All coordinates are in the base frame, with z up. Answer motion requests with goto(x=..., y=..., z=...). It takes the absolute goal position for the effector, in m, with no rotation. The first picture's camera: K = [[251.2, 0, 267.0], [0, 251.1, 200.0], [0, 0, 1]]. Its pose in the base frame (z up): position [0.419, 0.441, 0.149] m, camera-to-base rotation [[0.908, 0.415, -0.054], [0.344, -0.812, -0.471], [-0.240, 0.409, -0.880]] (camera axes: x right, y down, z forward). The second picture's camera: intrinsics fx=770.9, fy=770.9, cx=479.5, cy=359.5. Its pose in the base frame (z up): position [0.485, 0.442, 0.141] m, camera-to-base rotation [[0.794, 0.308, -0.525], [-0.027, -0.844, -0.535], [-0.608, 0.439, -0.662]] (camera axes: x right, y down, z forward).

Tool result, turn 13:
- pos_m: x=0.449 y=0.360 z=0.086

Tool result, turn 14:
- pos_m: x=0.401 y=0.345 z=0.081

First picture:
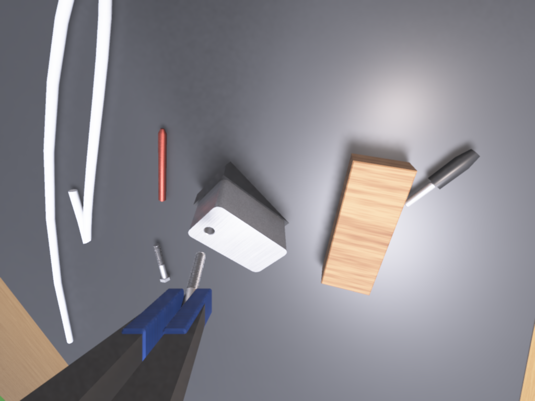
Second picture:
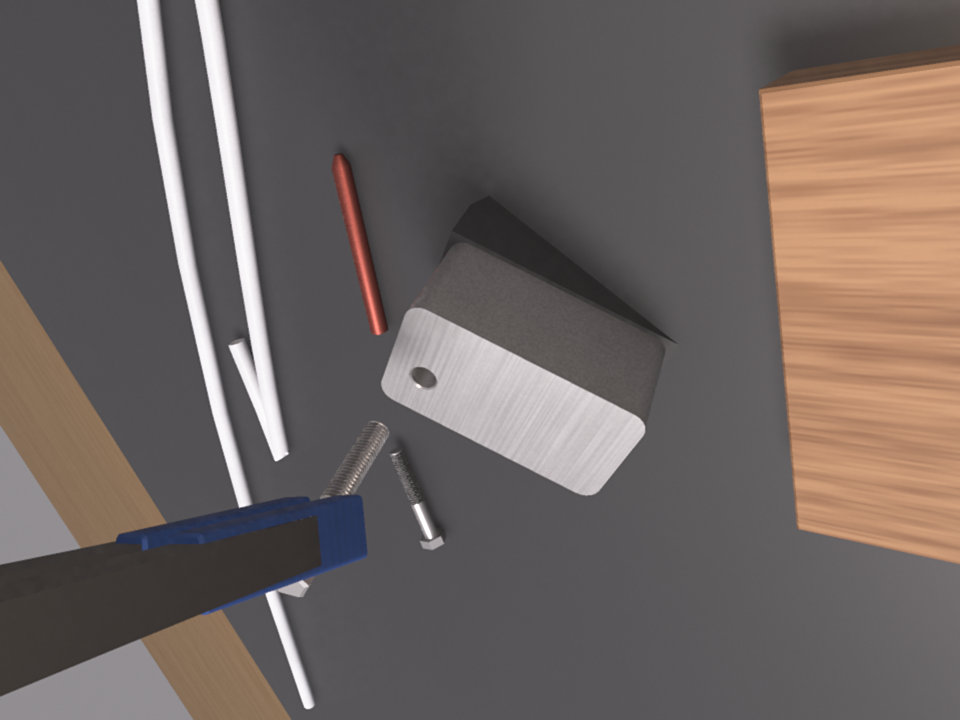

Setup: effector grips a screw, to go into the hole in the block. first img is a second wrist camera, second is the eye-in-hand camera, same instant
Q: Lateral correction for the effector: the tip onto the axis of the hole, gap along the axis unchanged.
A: goto(x=0.402, y=0.342, z=0.080)
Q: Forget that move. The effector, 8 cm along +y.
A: goto(x=0.401, y=0.425, z=0.081)
